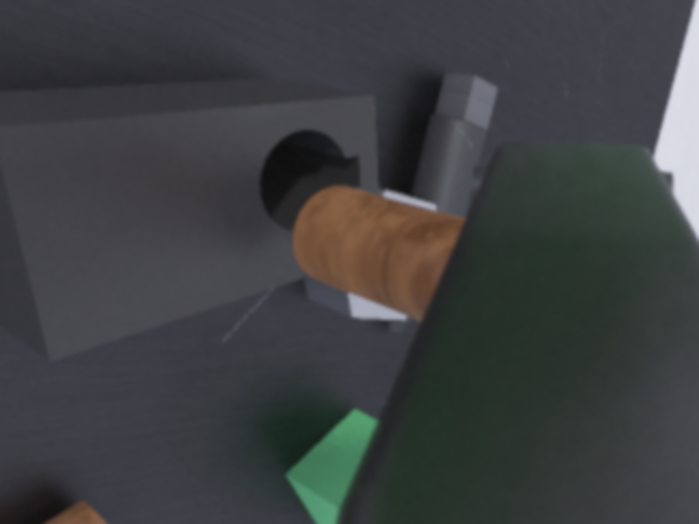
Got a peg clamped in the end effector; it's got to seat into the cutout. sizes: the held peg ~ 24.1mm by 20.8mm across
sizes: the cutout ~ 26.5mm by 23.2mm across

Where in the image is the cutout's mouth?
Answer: (307, 181)
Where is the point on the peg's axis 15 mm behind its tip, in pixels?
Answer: (384, 250)
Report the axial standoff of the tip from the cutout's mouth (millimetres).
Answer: 14
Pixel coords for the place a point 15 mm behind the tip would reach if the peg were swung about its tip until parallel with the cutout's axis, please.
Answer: (386, 251)
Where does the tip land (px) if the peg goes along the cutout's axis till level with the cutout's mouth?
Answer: (294, 220)
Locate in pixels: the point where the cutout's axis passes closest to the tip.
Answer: (349, 194)
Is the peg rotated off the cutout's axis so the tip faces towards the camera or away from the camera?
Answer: Away
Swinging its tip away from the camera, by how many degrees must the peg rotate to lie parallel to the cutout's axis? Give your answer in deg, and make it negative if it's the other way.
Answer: -2
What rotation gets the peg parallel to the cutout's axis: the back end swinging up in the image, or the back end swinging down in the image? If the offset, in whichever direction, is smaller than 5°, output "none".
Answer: none
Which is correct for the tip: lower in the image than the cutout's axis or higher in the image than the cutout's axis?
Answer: Lower
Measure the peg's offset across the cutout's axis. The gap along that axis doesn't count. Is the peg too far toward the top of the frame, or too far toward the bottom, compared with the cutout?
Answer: Too far toward the bottom
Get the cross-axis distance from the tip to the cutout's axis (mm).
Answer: 9
